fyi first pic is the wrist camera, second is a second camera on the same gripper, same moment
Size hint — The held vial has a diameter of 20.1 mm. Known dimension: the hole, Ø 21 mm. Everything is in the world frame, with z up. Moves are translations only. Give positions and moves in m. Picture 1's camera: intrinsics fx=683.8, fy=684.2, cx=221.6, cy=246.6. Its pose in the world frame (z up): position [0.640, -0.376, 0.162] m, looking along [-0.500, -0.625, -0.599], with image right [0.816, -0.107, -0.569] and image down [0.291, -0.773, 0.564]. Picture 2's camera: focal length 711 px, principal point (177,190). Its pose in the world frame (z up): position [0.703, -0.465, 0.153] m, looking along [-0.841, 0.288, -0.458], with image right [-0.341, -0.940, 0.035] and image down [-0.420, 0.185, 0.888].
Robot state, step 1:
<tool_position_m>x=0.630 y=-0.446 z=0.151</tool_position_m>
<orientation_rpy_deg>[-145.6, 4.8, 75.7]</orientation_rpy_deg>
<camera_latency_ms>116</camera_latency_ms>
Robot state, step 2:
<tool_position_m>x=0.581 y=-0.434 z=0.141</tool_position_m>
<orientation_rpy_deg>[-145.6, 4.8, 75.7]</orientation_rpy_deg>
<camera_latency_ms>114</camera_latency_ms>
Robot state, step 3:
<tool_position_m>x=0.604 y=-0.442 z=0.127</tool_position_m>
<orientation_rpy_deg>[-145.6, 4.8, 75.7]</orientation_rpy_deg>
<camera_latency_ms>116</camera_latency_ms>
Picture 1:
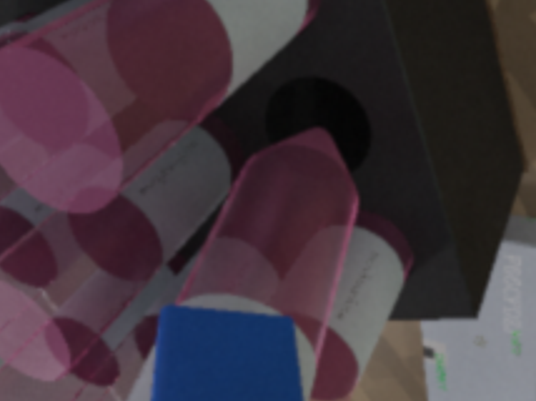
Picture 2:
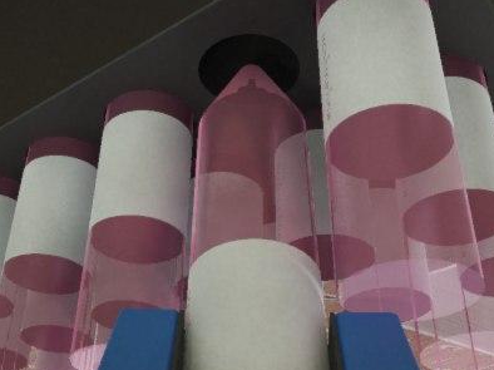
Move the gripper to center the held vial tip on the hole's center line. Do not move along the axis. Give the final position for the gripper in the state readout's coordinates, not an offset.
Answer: x=0.603 y=-0.441 z=0.127
